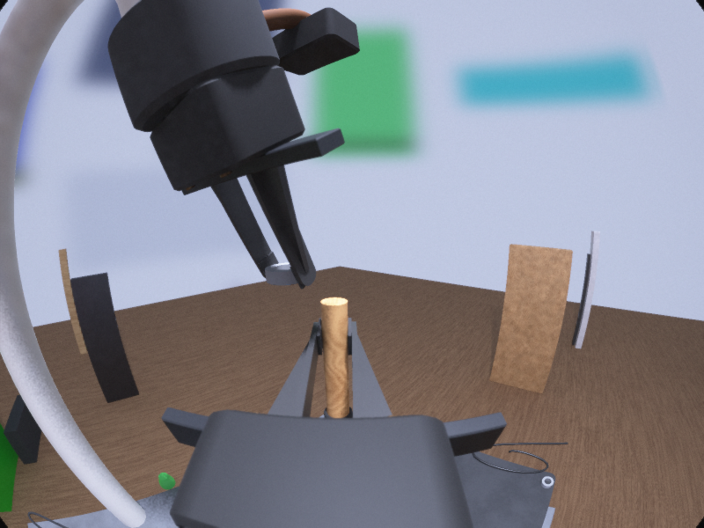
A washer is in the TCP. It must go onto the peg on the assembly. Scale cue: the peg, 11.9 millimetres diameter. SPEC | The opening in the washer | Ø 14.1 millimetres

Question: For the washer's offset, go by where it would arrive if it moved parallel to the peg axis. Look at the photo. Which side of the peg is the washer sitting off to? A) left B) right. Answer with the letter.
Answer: A
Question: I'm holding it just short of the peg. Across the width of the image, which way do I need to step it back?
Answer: To the right.
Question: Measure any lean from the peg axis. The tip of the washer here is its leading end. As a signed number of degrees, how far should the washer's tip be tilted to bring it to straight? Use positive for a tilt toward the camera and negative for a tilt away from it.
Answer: +2.4°
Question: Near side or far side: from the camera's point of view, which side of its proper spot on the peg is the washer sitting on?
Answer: Far side
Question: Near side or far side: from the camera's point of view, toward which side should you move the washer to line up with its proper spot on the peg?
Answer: Near side
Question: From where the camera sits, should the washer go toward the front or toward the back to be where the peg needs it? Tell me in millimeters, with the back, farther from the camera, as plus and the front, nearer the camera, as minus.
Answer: -29.6 mm
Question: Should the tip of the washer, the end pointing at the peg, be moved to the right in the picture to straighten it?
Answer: No
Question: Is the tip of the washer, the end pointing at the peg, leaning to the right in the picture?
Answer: Yes
